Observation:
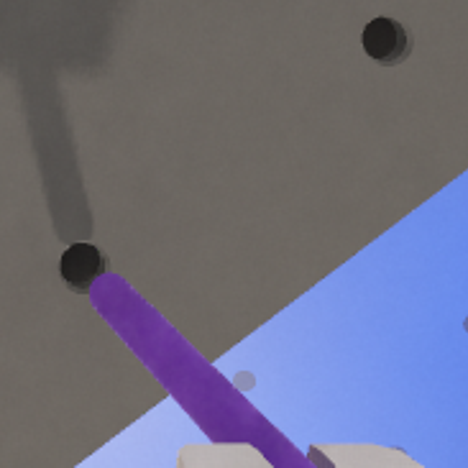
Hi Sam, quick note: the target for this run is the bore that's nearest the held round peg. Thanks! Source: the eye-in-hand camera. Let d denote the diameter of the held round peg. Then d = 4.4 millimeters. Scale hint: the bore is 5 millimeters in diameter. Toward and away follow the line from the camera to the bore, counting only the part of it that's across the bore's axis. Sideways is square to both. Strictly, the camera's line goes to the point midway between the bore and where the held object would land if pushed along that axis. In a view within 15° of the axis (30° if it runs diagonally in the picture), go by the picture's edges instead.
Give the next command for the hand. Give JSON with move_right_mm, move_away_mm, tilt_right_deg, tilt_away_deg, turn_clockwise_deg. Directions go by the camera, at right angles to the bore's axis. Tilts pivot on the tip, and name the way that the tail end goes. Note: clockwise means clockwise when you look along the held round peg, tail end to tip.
{"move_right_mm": 0.0, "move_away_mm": 0.1, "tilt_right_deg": 0, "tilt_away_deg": 0, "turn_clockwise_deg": 0}

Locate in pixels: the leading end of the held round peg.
(108, 292)

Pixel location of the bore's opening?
(84, 267)

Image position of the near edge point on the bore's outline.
(68, 250)

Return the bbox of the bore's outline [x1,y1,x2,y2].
[61, 244, 107, 290]

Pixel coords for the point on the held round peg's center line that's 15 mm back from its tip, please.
(207, 397)

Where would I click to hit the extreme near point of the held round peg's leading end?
(93, 276)

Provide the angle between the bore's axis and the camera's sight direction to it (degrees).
36 deg

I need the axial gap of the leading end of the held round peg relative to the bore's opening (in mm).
4.9 mm

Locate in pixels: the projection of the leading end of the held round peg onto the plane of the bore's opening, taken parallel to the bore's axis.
(83, 266)

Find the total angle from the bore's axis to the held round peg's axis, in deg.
0 deg
